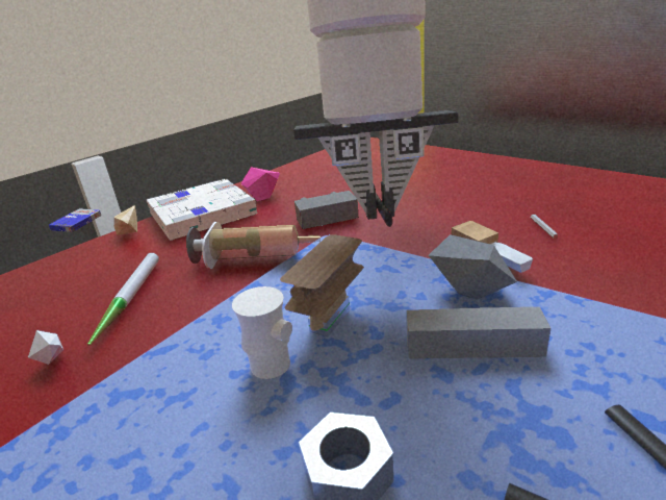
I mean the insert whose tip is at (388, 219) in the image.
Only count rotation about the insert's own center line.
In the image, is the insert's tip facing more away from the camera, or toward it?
toward
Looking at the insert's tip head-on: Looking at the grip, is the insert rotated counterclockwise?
yes
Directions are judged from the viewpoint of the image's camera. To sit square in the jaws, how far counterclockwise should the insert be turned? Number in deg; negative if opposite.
-7
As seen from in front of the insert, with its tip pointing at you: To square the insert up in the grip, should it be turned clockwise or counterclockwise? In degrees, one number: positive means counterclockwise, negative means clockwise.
-7
